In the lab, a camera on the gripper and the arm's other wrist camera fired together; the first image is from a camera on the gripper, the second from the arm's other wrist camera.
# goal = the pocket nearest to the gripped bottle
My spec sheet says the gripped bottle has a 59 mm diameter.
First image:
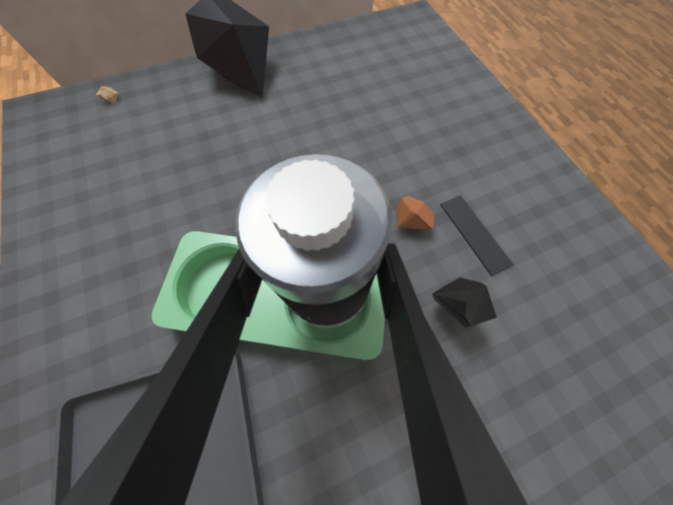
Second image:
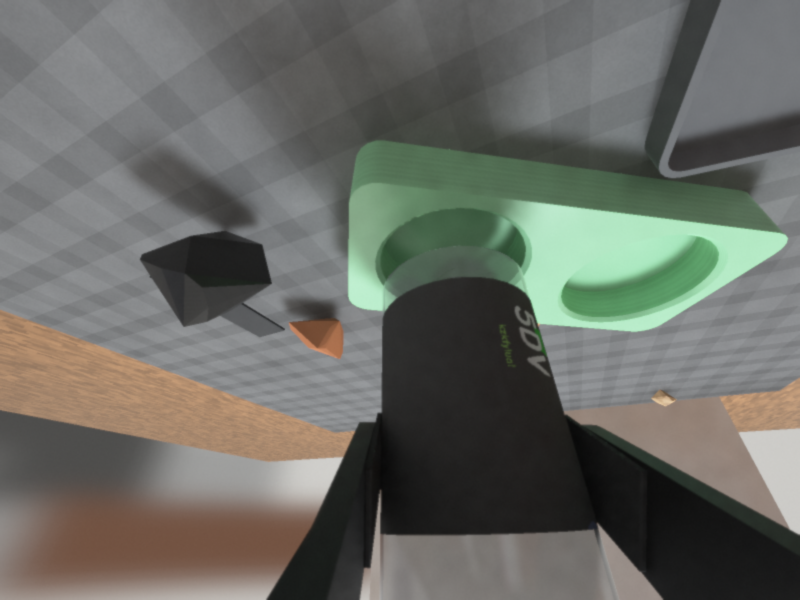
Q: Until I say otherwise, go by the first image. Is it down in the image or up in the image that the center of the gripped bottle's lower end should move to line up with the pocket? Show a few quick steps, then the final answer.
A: Leading end at (327, 286), pocket at (327, 298)
Gap along the axis ≈ 6.0 mm
Pushed straight in, it lands at (327, 288)
Its miss has a component of 10.1 px up in the image
Scale that way ≈ 1.33 px/mm
Offset = 10.1 / 1.33 = 7.6 mm
Answer: down
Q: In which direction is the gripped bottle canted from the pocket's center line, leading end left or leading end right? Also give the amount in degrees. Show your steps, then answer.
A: Leading end at (327, 286)
50 mm back along its center line: (322, 263)
If it were straight, that would be at (326, 263)
The difference has a component of 3.3 px left
At about 1.79 px/mm, that's 3.3 / 1.79 = 1.8 mm
Its tail end leans asin(1.8 / 50) = 2° that way, so its leading end points right
Answer: right, 2°
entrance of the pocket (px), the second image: (451, 268)
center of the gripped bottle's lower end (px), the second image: (451, 290)
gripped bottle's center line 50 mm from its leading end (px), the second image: (467, 408)
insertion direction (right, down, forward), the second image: [0.01, -0.83, 0.56]
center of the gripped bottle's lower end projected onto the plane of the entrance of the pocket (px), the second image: (450, 279)
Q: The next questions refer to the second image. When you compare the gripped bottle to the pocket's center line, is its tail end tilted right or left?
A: right
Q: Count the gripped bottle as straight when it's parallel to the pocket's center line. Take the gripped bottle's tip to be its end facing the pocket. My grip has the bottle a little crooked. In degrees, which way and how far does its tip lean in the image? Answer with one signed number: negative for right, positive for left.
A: 2°
